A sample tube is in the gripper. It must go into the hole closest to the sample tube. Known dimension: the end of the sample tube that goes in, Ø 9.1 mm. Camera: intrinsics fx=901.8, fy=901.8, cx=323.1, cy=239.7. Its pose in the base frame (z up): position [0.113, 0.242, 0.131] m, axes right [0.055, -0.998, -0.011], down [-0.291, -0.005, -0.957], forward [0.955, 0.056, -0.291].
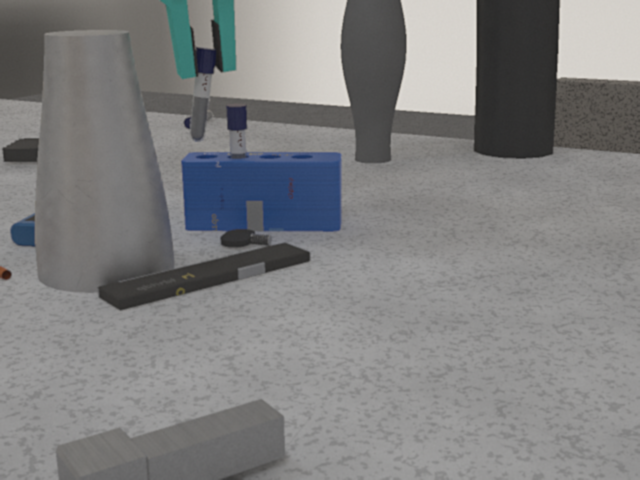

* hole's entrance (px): [206, 156]
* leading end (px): [196, 141]
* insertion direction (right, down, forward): [0.01, 0.96, 0.29]
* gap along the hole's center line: 0.9 cm
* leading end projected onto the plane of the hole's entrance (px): [197, 157]
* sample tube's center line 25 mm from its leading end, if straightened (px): [194, 97]

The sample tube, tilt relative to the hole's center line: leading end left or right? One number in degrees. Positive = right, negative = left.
-9

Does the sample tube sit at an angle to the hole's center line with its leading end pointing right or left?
left

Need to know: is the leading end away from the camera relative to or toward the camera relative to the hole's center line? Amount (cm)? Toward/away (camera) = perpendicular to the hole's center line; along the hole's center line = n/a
Hard to tell from this view: probably between 0.9 cm toward and 0.3 cm away. A closer look or another angle would help.

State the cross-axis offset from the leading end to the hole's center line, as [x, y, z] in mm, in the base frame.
[1.6, -4.9, 0.0]

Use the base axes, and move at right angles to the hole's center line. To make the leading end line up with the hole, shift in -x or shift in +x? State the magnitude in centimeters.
0.2 cm +x

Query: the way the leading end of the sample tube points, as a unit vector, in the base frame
[-0.06, 0.14, -0.99]
